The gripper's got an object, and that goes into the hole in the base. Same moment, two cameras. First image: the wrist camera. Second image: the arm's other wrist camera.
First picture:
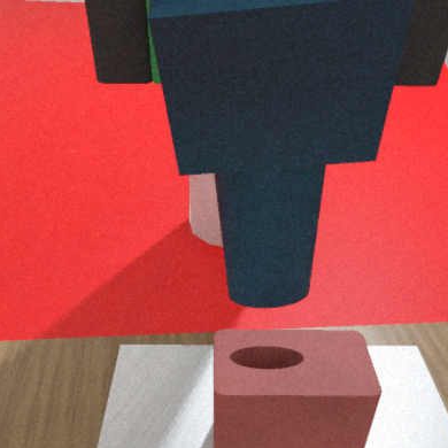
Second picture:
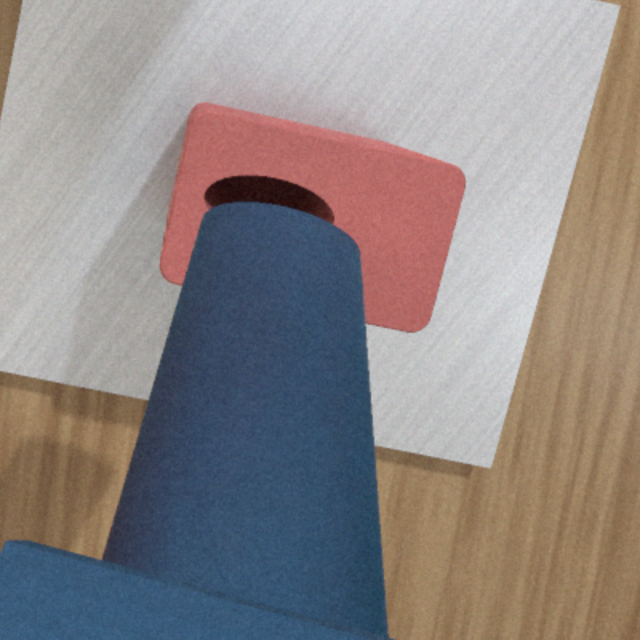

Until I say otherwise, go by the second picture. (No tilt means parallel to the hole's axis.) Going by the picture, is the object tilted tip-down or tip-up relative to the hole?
tip-up
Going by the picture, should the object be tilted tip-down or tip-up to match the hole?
tip-down
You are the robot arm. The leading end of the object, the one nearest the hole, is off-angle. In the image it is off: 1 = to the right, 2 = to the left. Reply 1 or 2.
1
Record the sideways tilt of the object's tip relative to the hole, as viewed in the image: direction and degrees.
Right, 10°
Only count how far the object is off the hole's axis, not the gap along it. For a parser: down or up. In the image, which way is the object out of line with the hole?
up
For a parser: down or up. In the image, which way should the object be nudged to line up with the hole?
down
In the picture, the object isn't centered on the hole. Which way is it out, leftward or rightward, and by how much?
Leftward, 1.1 mm
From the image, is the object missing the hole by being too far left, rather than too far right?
Yes
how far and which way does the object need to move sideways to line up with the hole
1.1 mm right
